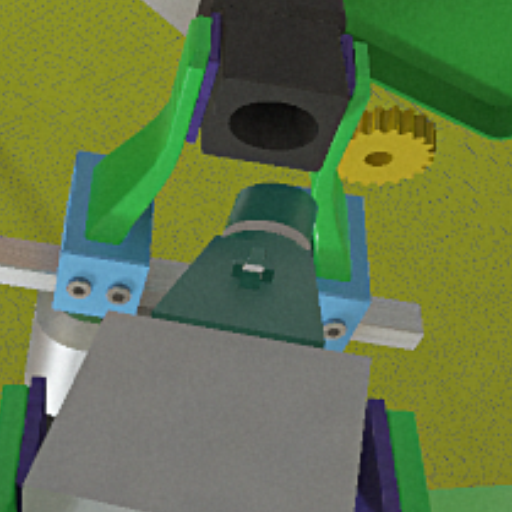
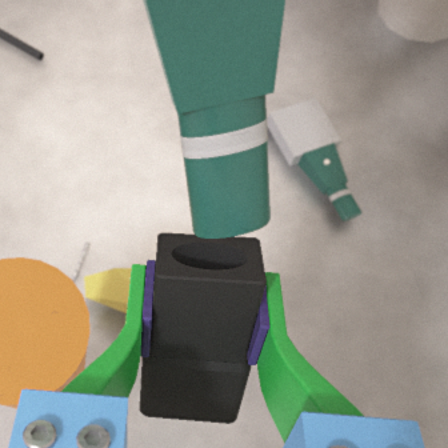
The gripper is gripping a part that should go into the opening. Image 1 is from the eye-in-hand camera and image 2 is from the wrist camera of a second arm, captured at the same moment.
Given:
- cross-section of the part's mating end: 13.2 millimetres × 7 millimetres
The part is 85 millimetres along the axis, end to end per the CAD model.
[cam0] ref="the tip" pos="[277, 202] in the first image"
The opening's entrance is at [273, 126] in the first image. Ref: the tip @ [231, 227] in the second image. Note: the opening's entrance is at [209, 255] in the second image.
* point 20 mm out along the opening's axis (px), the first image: [278, 199]
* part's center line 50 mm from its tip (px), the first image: [227, 371]
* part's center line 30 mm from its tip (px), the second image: [215, 37]
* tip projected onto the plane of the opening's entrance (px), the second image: [222, 277]
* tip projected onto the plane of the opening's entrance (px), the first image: [274, 162]
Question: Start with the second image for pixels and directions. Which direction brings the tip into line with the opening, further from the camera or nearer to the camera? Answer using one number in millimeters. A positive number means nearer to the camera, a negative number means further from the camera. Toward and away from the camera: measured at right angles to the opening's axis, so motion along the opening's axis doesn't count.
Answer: -6.1
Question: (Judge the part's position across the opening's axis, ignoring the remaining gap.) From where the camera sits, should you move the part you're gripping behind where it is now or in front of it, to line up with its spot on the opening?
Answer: Behind
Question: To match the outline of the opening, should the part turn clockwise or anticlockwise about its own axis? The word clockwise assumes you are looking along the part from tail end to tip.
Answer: clockwise
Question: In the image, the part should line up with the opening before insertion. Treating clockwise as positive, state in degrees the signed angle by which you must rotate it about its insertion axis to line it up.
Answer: +8°
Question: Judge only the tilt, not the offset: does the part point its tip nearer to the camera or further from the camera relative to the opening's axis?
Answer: nearer
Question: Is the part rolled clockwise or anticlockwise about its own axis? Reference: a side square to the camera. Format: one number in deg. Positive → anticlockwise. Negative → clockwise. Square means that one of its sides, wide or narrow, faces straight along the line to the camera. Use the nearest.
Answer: +9
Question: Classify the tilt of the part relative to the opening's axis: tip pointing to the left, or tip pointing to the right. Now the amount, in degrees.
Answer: right, 14 deg
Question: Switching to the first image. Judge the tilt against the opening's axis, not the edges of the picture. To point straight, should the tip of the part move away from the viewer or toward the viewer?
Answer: toward
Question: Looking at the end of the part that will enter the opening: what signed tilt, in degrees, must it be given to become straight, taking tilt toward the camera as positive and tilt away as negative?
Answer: 12°
